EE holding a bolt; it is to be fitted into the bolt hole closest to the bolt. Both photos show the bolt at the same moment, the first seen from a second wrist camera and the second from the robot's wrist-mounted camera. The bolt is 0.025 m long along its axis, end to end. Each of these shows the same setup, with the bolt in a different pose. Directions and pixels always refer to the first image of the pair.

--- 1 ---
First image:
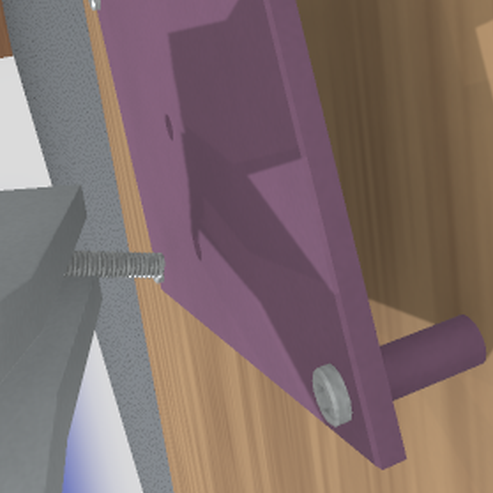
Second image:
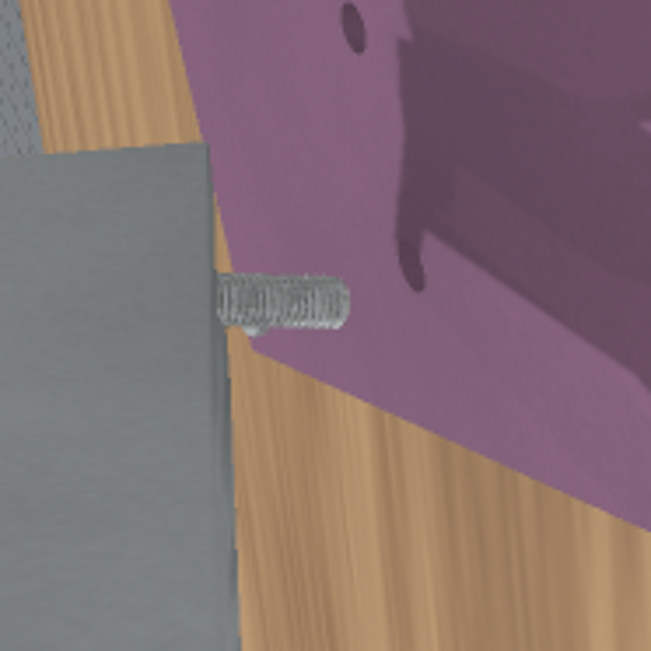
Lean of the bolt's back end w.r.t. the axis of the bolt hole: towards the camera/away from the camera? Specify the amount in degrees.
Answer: towards, 12.2 degrees
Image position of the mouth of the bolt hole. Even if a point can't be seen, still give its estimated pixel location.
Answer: (197, 247)
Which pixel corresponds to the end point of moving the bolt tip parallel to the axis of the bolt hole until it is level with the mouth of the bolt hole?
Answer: (195, 255)
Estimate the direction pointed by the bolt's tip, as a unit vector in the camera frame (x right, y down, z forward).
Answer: [0.88, 0.14, 0.45]

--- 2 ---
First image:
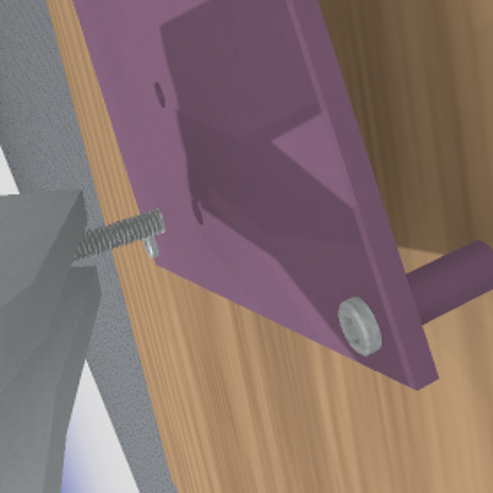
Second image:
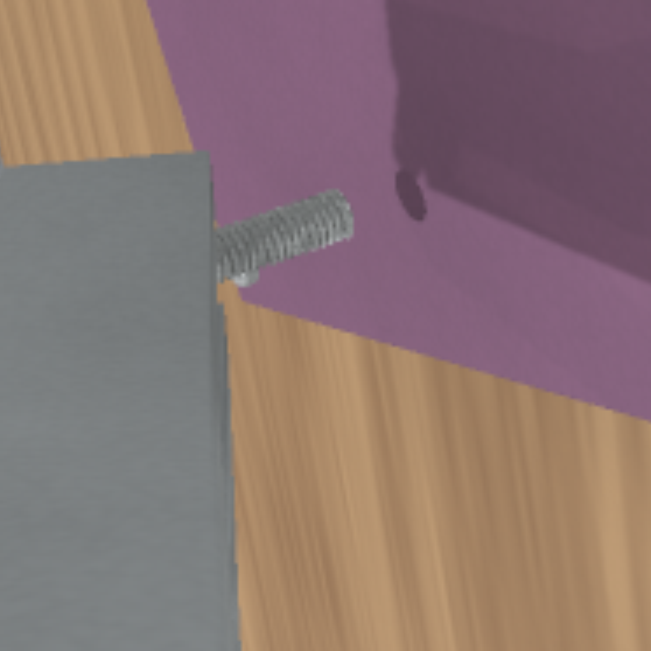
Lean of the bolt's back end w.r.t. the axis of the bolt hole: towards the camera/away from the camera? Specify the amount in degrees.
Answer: 0.0 degrees
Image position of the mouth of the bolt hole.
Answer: (197, 211)
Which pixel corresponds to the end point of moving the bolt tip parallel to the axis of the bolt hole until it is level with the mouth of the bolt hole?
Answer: (193, 208)
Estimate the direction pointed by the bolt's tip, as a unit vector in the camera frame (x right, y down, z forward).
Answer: [0.90, -0.22, 0.39]

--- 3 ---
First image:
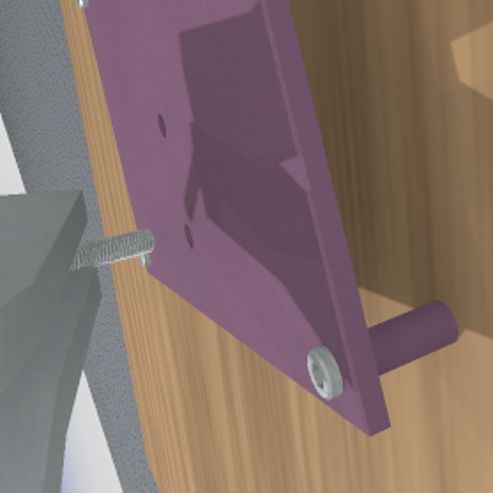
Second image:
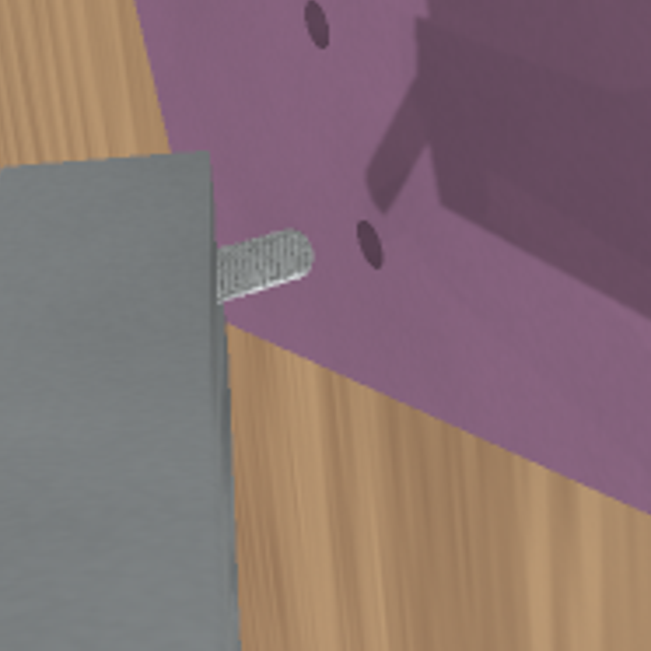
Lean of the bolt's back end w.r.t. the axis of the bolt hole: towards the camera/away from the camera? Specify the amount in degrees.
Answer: towards, 27.8 degrees
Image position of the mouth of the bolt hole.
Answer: (188, 236)
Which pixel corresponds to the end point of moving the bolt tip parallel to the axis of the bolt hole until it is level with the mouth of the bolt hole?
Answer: (187, 228)
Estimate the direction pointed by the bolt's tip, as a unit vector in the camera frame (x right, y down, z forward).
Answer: [0.66, -0.01, 0.75]

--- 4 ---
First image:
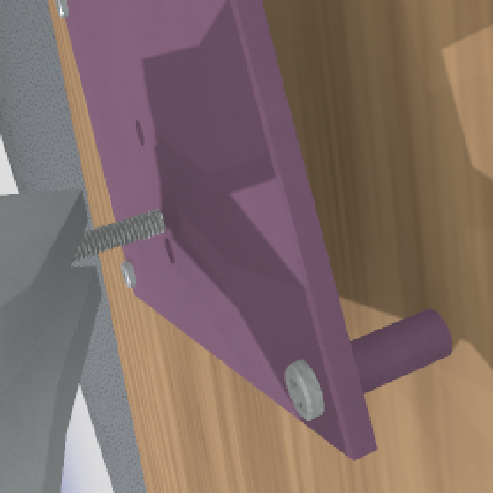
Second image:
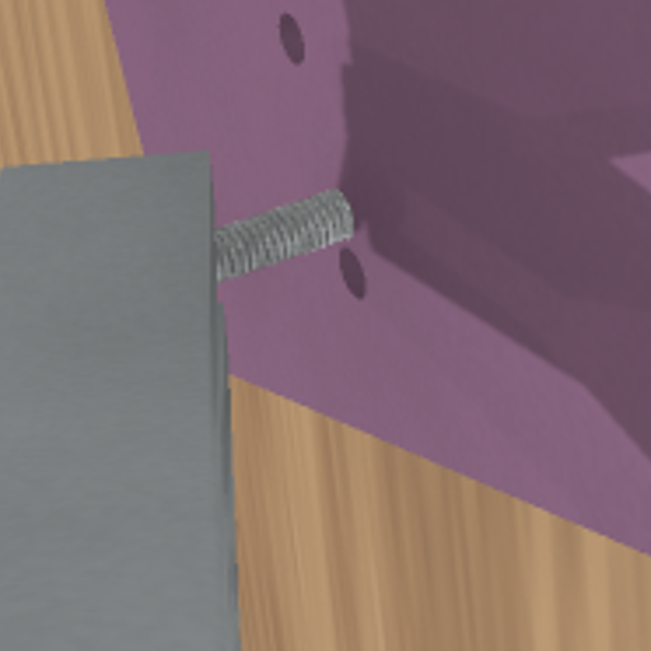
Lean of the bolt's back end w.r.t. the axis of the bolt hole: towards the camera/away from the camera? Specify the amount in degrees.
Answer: 0.0 degrees
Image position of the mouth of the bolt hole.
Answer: (169, 250)
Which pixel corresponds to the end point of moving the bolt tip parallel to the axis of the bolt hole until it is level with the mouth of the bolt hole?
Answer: (165, 219)
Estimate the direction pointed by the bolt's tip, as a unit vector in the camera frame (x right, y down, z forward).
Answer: [0.90, -0.22, 0.39]

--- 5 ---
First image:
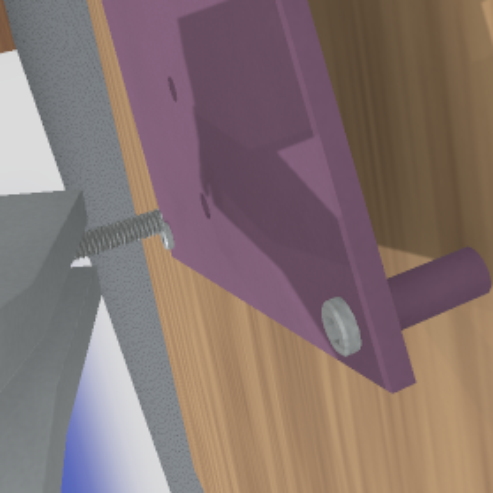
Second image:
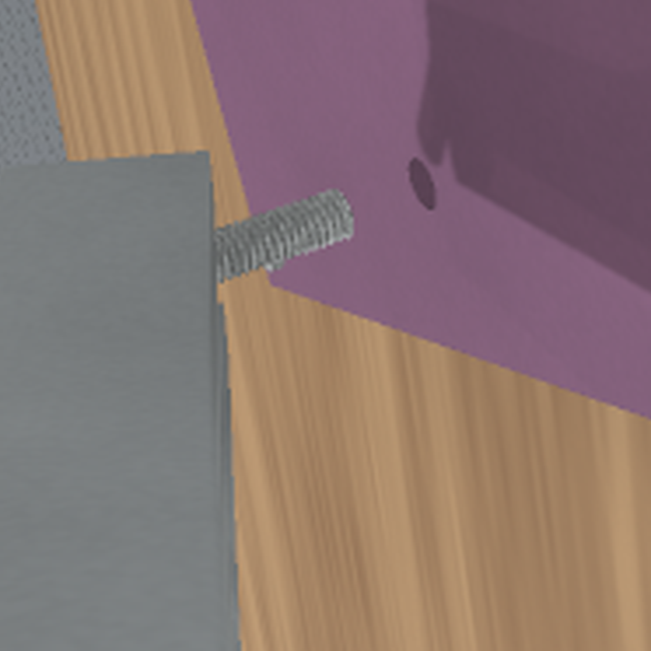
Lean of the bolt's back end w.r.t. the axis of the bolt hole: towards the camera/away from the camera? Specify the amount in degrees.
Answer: towards, 3.0 degrees
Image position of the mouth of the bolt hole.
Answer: (205, 206)
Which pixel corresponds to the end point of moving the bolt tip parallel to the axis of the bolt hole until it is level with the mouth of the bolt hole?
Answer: (205, 205)
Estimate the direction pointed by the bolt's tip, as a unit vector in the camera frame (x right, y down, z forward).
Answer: [0.90, -0.22, 0.39]

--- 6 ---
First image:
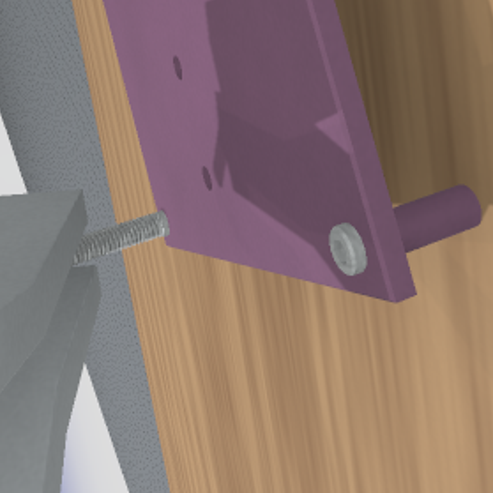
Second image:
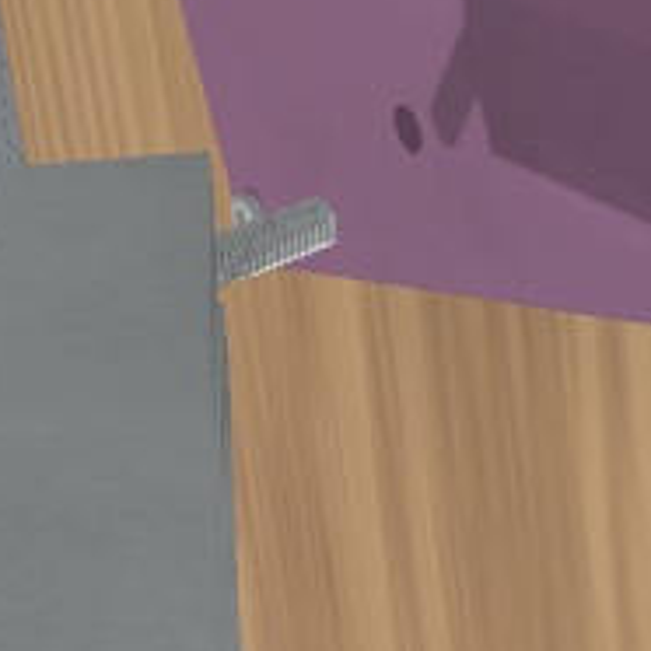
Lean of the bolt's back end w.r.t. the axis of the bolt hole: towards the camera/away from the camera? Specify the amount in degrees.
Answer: towards, 13.2 degrees
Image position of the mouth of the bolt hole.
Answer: (207, 178)
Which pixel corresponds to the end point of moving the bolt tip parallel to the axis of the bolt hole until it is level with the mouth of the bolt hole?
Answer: (216, 205)
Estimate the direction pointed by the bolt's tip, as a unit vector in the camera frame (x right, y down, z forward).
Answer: [0.79, -0.16, 0.59]
